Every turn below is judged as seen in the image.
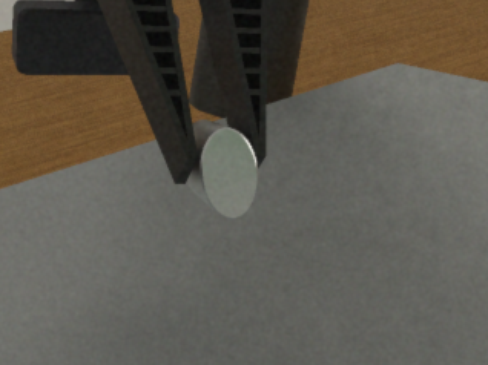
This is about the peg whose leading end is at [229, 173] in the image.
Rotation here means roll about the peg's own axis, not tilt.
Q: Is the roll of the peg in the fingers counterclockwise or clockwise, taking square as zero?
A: counterclockwise
